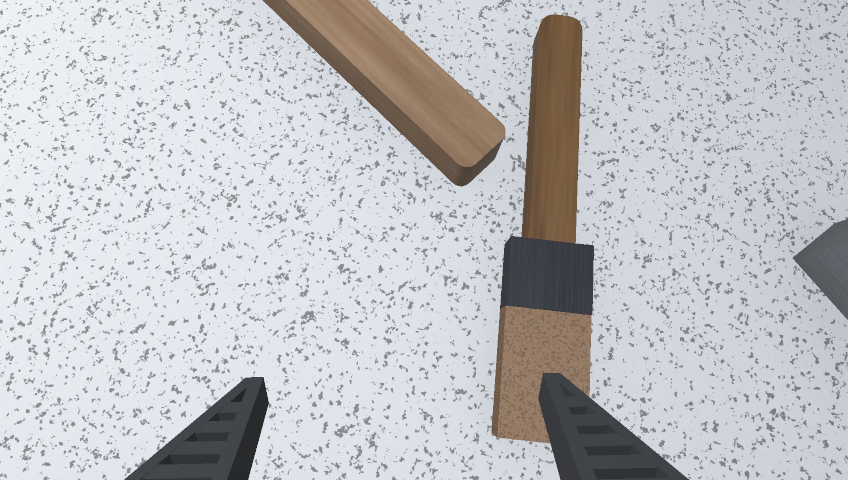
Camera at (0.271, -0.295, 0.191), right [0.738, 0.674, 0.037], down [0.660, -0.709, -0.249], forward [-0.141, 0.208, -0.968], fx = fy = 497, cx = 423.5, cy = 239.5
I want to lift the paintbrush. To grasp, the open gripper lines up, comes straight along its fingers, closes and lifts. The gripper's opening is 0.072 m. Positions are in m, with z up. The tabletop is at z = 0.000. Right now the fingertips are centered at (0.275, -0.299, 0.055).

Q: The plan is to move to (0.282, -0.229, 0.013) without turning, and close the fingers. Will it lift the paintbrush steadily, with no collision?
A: Yes.

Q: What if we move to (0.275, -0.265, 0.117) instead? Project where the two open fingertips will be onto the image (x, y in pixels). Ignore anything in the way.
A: (321, 235) and (778, 234)

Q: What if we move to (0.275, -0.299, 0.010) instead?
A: (301, 384) and (507, 381)
